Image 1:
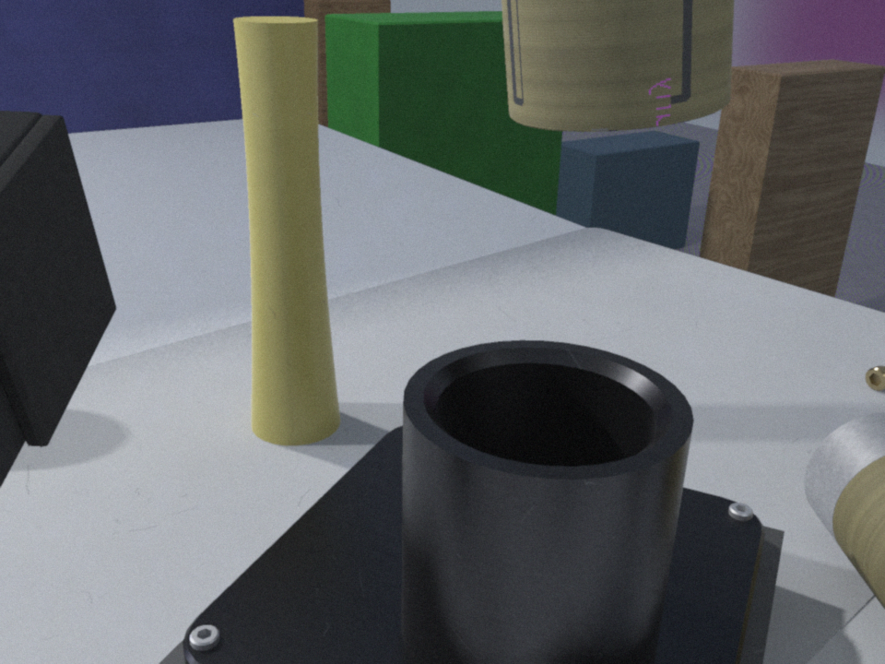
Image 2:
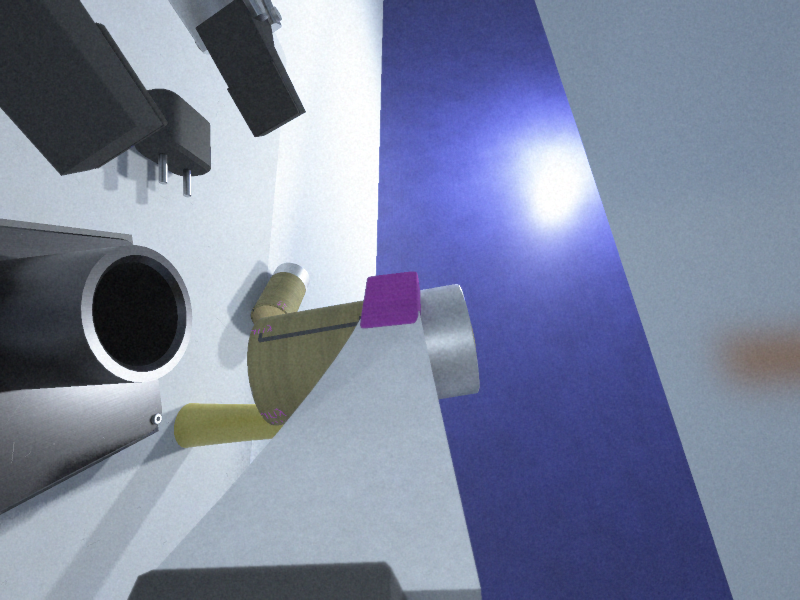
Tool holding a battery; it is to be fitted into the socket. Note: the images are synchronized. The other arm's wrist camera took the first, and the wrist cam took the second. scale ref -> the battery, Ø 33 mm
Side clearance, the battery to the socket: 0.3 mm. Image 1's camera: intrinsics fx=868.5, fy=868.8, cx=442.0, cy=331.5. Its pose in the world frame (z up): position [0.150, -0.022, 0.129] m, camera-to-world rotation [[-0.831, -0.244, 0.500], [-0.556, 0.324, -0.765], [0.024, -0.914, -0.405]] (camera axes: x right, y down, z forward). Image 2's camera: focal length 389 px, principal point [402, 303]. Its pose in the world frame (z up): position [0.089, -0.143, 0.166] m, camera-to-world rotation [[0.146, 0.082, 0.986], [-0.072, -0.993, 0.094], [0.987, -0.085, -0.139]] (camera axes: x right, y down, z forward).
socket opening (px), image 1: [546, 399]
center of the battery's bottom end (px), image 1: [617, 107]
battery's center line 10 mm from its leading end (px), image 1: [616, 39]
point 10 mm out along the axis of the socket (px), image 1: [551, 339]
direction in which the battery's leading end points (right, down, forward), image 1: [0.10, 0.90, 0.43]
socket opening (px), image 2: [146, 313]
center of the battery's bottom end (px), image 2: [271, 370]
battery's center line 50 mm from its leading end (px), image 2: [431, 343]
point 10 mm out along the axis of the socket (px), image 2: [174, 310]
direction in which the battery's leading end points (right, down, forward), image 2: [-0.98, 0.17, 0.04]
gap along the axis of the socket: 41 mm
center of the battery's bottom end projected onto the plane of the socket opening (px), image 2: [152, 378]
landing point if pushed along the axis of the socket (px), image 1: [591, 349]

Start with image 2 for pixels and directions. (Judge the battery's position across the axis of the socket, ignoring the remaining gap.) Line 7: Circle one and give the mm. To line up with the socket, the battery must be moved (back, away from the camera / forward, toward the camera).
Forward, toward the camera, 1 mm

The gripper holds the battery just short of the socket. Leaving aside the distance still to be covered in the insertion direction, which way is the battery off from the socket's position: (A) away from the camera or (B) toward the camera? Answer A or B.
A

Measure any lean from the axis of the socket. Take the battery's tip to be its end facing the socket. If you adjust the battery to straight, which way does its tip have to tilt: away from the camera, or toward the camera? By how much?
Away from the camera, 5 degrees

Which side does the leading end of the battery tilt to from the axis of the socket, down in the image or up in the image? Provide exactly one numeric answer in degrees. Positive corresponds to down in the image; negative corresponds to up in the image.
5

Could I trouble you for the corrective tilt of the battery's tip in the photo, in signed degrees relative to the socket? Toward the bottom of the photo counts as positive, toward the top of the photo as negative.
-5°
